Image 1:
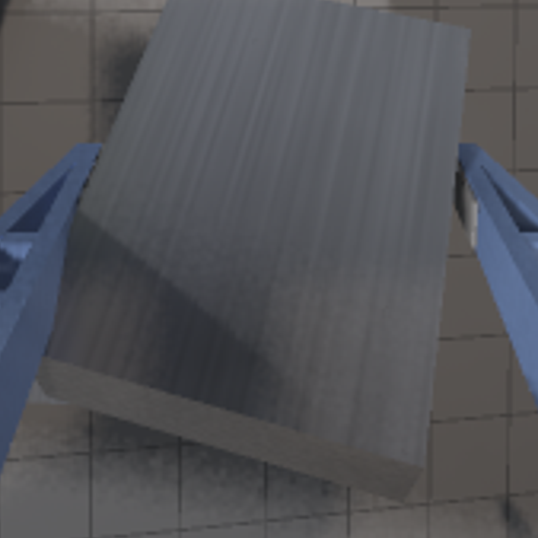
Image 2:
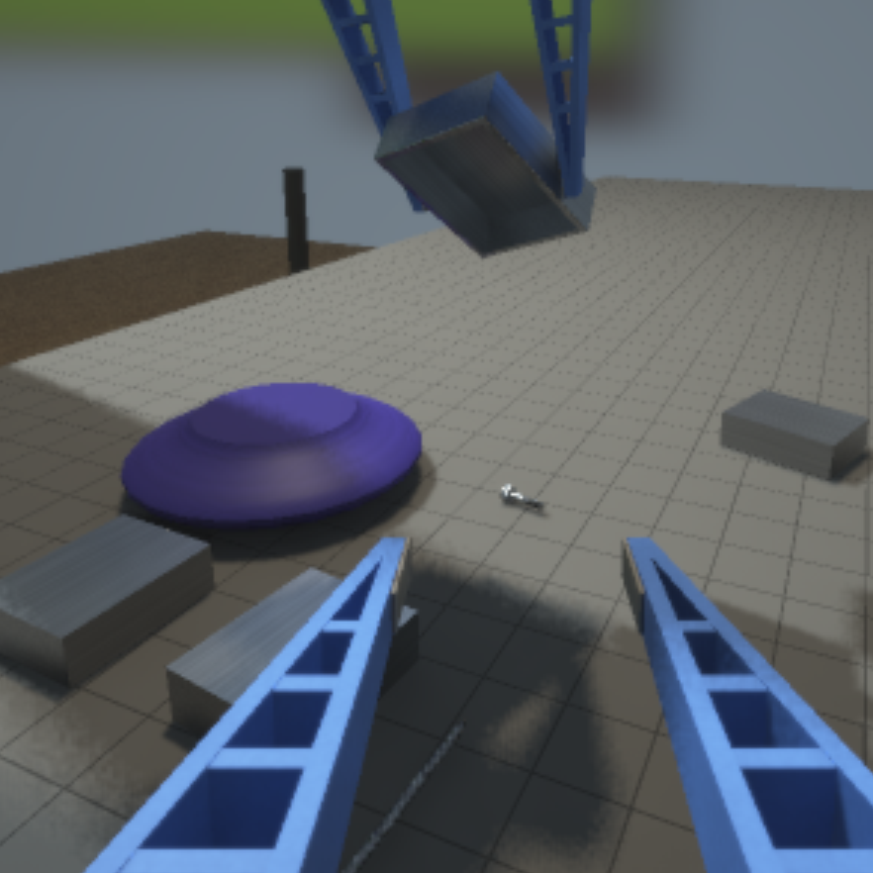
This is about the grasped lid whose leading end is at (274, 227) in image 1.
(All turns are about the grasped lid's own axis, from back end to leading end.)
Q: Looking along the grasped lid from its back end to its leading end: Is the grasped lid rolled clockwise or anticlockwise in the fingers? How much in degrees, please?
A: Clockwise, 14 deg
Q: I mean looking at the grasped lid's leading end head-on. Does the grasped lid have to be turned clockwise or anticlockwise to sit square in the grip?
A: Clockwise
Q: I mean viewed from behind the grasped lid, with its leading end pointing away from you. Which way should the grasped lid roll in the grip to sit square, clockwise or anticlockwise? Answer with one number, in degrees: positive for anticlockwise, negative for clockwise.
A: 14
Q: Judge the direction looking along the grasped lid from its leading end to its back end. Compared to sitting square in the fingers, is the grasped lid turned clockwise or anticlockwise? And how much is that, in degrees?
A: Anticlockwise, 14 deg
